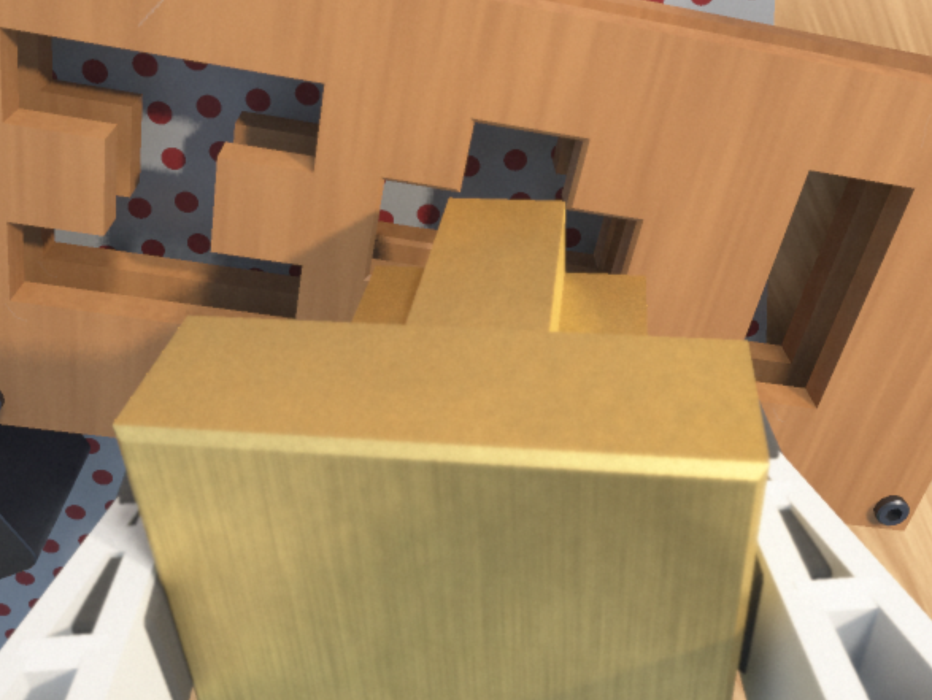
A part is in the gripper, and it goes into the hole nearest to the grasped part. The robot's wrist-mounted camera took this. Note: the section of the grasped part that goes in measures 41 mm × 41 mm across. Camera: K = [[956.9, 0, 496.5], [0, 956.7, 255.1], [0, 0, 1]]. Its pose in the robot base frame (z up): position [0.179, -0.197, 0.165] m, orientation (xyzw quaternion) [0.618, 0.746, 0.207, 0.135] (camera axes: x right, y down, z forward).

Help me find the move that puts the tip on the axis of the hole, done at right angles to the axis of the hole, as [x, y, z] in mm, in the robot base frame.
[-4.9, -1.4, 0.0]

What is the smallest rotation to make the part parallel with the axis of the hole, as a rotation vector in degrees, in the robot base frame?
[-9, -5, 0]

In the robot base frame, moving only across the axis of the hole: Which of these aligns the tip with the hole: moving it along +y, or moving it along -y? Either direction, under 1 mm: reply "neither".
-y

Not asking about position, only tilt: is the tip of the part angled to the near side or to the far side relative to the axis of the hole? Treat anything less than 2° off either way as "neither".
neither

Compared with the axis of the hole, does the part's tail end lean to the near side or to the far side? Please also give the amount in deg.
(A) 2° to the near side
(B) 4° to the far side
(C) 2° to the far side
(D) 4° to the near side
C

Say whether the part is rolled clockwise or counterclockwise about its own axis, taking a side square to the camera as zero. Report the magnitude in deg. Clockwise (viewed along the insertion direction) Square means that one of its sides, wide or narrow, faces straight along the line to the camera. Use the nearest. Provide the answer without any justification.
Counterclockwise, 10°

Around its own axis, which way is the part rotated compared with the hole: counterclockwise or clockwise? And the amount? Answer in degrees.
Counterclockwise, 13°

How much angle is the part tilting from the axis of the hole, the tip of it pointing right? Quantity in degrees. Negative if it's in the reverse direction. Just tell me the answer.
+10

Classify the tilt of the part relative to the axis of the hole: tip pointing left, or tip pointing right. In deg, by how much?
Right, 10°

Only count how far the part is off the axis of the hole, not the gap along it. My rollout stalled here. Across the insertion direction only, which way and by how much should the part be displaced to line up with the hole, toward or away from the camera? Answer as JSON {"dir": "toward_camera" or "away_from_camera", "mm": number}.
{"dir": "toward_camera", "mm": 5.1}

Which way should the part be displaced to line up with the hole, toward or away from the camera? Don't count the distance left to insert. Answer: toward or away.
toward

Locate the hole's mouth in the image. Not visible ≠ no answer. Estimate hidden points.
(502, 250)

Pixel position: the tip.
(509, 316)

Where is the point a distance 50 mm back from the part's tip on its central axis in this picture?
(462, 572)

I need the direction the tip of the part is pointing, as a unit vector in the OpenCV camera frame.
[0.12, -0.51, 0.85]

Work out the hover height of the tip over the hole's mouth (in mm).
12.2 mm

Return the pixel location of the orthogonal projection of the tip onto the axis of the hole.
(507, 288)

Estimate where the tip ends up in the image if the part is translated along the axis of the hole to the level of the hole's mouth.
(504, 277)

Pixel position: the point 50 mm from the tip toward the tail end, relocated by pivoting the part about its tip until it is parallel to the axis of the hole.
(539, 559)
